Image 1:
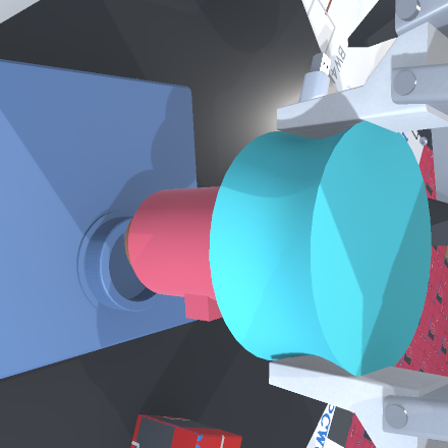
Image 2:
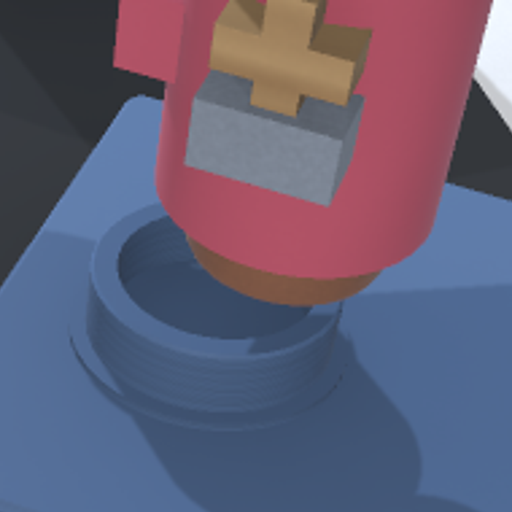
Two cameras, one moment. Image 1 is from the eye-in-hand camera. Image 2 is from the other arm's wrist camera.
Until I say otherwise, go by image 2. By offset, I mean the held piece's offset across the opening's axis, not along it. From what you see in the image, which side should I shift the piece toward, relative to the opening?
The left
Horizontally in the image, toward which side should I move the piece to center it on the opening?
The left.
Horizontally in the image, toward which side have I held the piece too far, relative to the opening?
The right.
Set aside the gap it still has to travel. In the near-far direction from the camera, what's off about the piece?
It's too near the camera.
